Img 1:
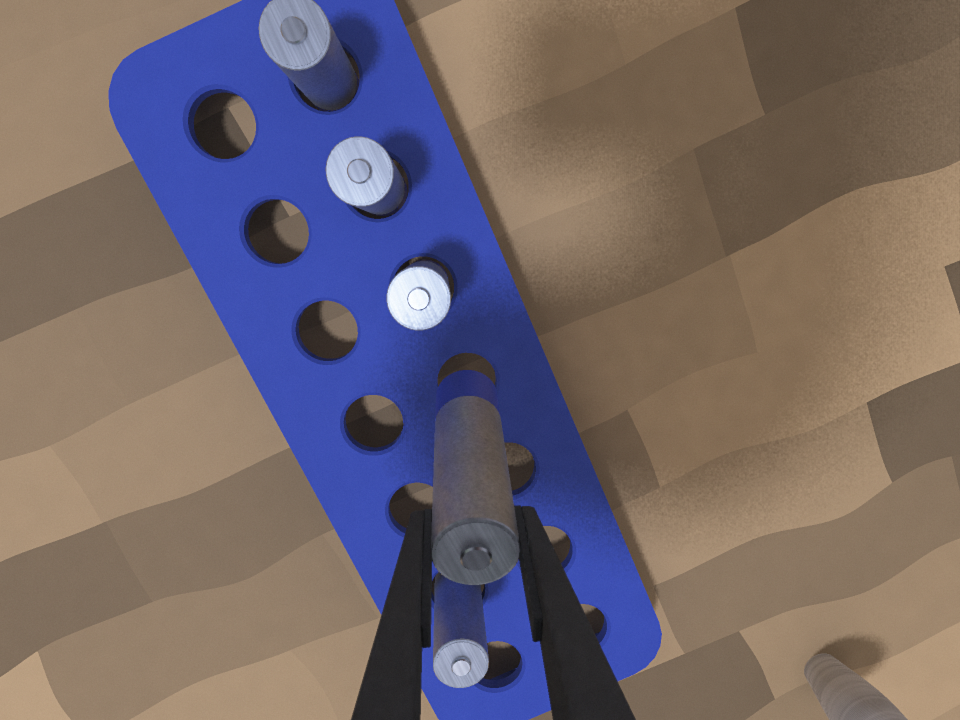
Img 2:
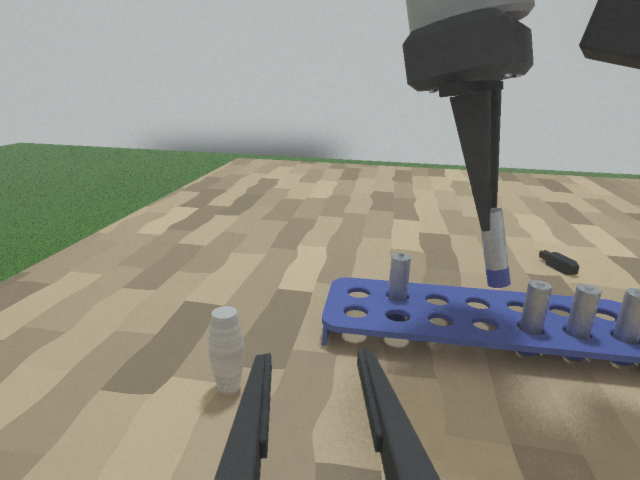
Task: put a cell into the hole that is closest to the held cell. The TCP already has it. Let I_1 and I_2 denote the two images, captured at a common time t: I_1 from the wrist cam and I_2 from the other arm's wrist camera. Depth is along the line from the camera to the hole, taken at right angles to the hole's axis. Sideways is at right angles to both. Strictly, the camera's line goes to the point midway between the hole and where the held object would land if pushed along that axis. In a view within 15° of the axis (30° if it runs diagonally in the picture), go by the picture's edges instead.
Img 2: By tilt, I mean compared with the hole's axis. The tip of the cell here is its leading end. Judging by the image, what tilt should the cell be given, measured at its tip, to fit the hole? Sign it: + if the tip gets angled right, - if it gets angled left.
-15°
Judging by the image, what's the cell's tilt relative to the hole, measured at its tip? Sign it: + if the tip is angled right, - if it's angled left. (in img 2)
15°
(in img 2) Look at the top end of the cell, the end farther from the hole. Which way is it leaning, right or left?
Left
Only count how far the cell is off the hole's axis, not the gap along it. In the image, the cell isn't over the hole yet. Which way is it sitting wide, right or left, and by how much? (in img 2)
Right, 4 mm
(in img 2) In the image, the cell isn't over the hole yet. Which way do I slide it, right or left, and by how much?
Left, 4 mm
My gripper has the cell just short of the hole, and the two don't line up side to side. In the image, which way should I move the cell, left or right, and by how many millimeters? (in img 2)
Left, 4 mm
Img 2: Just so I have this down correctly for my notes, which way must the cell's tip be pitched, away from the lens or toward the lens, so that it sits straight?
Away
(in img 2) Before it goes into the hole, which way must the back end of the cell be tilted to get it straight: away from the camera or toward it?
The back end must be tilted 3° toward the camera.
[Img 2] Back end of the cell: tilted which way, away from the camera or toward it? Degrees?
Away from the camera, 3°
